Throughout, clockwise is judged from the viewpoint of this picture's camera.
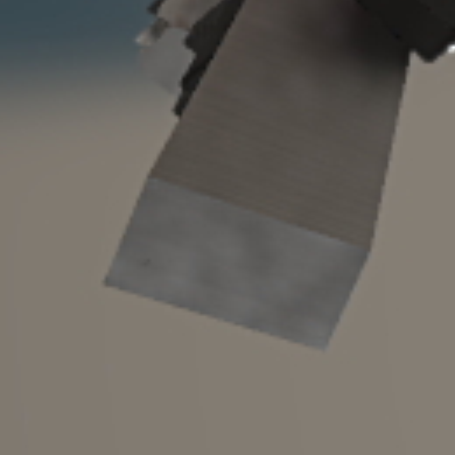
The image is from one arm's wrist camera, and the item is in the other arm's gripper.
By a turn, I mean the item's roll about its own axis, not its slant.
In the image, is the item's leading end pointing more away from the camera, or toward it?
toward
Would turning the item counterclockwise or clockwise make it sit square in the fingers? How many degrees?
clockwise, 22.2°
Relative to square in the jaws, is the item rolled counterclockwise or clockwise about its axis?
counterclockwise
